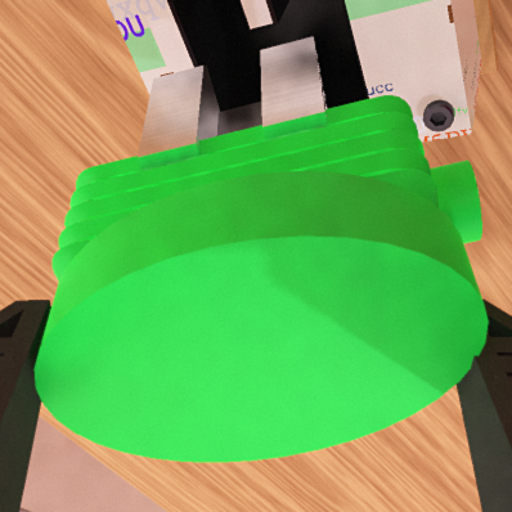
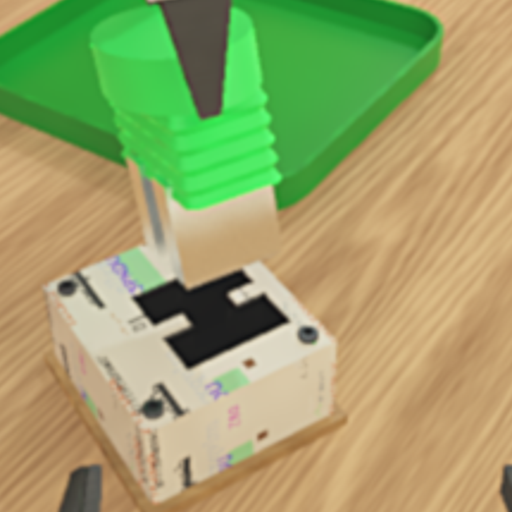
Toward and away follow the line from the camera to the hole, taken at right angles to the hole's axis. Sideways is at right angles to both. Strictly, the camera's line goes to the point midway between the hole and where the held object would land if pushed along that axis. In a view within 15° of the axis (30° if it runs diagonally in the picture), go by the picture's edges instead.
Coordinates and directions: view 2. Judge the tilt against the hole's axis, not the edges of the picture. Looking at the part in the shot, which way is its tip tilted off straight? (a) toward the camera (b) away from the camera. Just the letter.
a
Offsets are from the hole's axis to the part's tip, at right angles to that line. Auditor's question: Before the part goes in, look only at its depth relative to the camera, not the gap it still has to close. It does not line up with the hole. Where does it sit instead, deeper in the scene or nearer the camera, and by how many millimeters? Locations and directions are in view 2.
Deeper in the scene, 1.1 mm
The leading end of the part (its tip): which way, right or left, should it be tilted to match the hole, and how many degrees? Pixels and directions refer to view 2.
Left, 8°
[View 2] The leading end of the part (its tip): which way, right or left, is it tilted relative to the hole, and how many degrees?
Right, 8°
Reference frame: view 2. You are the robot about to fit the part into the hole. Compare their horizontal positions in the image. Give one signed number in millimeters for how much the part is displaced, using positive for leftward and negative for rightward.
-2.0 mm
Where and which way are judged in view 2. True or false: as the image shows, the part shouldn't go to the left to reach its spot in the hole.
False
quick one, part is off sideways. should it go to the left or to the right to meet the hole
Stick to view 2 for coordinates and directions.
to the left
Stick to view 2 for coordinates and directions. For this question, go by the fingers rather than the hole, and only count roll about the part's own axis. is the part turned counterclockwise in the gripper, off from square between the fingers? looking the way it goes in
yes
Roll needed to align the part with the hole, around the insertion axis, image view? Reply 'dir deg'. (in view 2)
ccw 5
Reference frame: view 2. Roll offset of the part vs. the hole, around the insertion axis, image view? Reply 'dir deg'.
cw 5
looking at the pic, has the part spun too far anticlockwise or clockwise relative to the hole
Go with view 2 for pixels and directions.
clockwise
